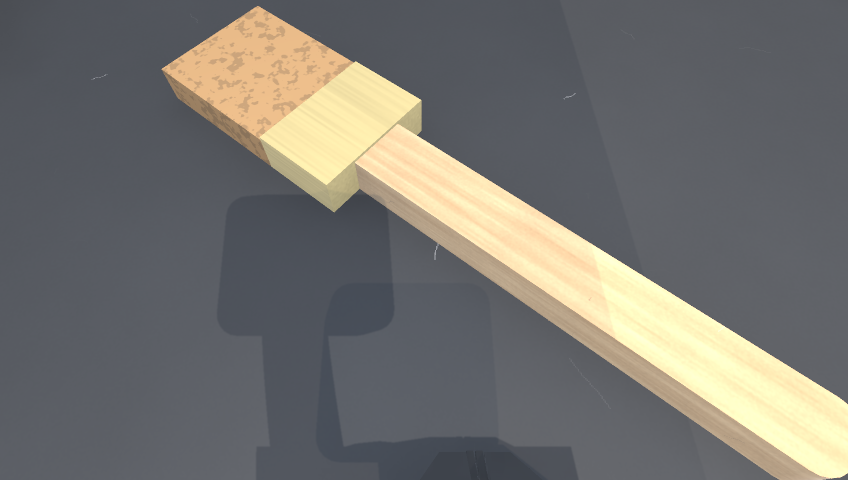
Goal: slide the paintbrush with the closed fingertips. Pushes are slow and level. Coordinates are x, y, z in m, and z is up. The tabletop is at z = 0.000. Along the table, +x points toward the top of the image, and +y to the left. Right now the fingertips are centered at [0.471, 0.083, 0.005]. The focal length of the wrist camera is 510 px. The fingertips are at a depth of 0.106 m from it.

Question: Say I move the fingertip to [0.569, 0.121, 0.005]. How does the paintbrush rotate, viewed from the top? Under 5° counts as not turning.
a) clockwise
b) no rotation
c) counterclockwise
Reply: a
